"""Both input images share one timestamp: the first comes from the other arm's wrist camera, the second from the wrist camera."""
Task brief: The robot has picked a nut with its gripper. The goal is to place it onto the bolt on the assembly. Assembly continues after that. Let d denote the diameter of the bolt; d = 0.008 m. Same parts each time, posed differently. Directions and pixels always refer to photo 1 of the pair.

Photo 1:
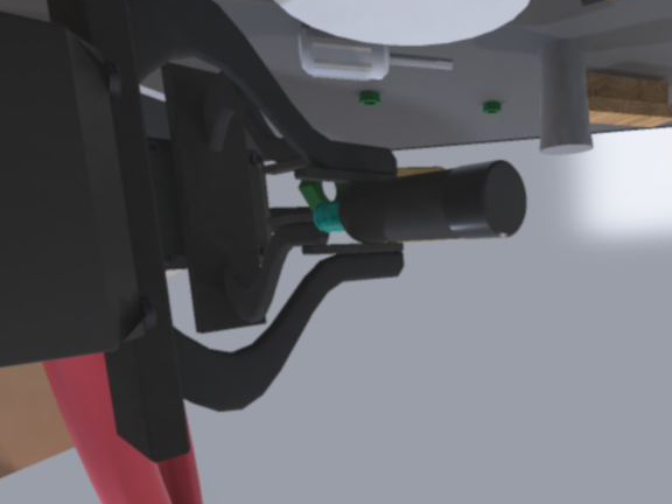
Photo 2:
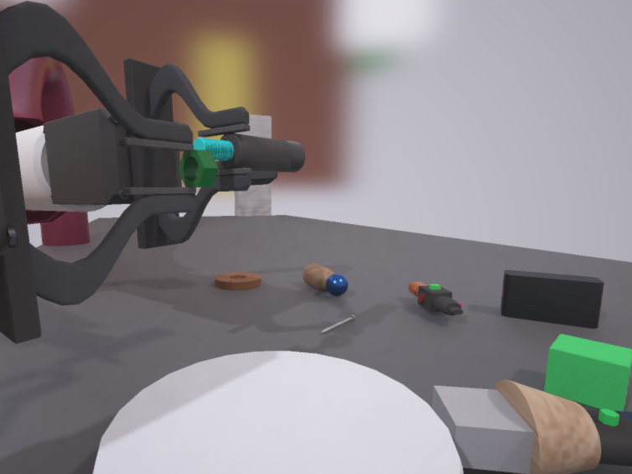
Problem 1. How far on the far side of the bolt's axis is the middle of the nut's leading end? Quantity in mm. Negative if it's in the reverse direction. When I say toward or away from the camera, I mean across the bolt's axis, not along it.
6.1
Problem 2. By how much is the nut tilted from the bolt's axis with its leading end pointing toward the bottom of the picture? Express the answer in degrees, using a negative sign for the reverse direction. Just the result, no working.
0
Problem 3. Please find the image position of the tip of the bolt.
(325, 217)
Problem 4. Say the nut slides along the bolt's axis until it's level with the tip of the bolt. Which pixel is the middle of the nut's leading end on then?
(339, 186)
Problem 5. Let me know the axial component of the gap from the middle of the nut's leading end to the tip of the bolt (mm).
1.0

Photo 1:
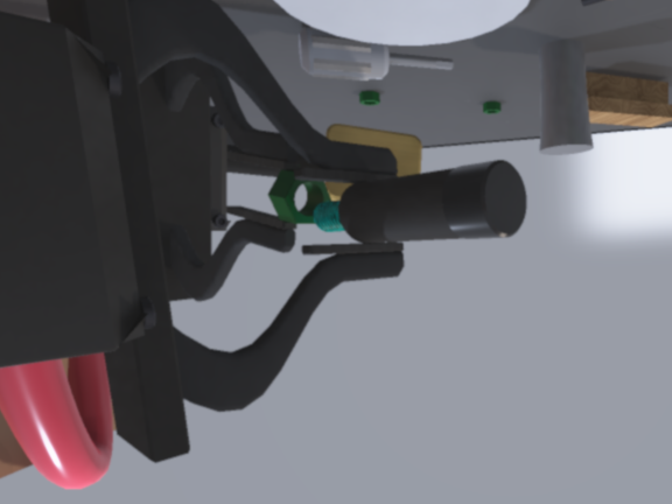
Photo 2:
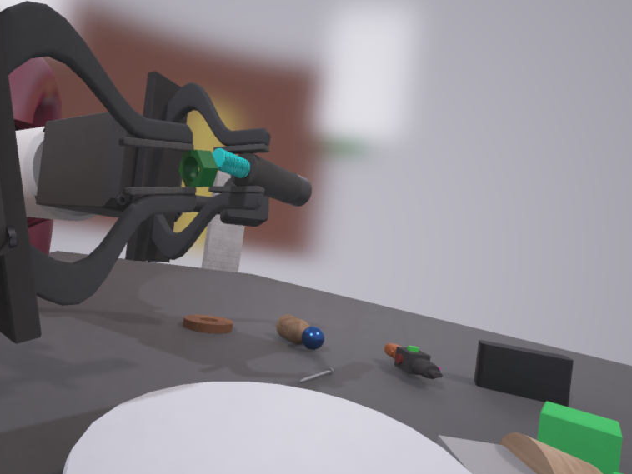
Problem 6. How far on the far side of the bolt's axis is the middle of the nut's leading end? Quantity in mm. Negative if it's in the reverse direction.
-2.3
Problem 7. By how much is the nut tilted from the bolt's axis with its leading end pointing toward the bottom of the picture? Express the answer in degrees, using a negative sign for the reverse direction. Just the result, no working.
13
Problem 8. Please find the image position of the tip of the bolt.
(325, 217)
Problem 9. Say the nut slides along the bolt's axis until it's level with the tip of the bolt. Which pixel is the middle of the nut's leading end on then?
(314, 198)
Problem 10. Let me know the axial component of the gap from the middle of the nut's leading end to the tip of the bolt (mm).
2.0

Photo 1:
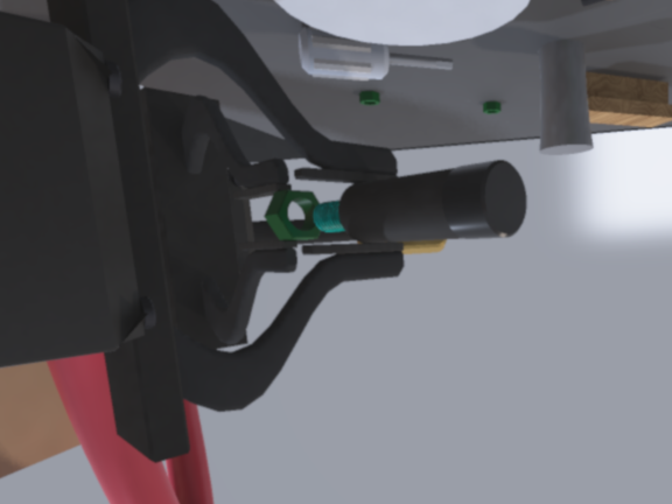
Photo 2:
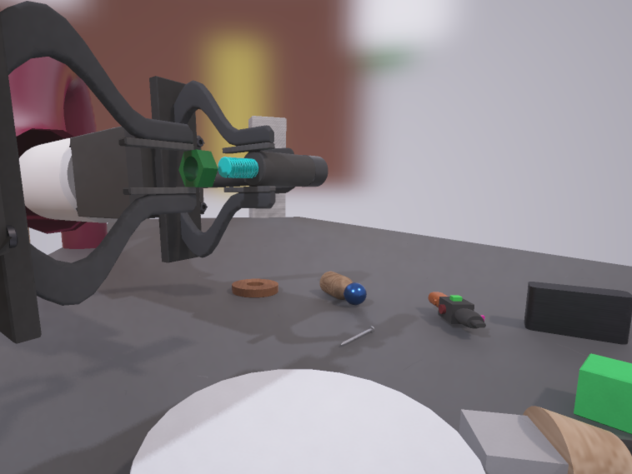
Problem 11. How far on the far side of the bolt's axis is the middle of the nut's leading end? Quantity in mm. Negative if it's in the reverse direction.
-1.8
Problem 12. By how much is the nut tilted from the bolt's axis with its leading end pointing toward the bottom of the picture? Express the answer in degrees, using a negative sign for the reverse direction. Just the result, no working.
-1
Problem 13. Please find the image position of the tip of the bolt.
(325, 217)
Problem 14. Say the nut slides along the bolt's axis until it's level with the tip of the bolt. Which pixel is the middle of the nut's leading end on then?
(318, 212)
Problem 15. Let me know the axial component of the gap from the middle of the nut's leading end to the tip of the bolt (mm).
7.0

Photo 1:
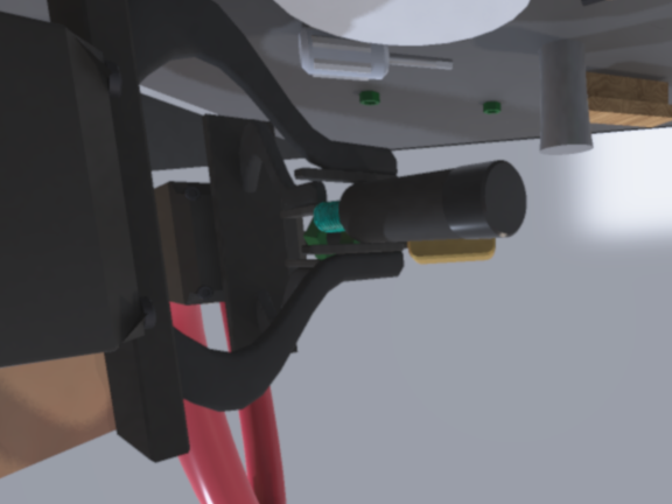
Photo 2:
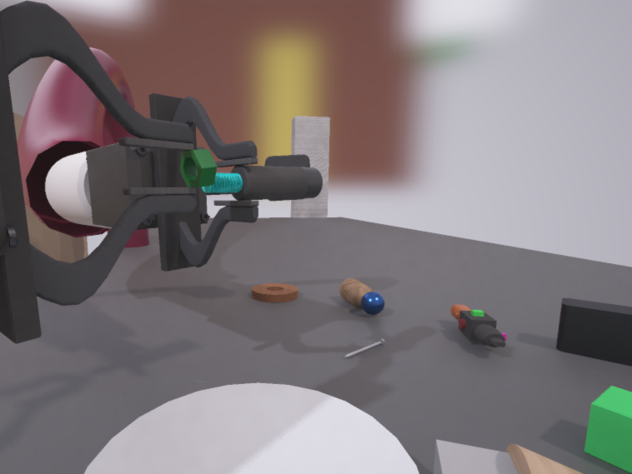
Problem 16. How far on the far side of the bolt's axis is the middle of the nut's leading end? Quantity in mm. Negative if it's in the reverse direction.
5.9
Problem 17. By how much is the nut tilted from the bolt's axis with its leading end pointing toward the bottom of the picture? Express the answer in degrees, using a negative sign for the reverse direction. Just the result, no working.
7
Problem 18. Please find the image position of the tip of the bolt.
(325, 217)
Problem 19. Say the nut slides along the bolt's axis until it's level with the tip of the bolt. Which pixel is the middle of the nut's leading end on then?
(347, 237)
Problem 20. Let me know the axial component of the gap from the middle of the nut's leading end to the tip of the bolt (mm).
3.1
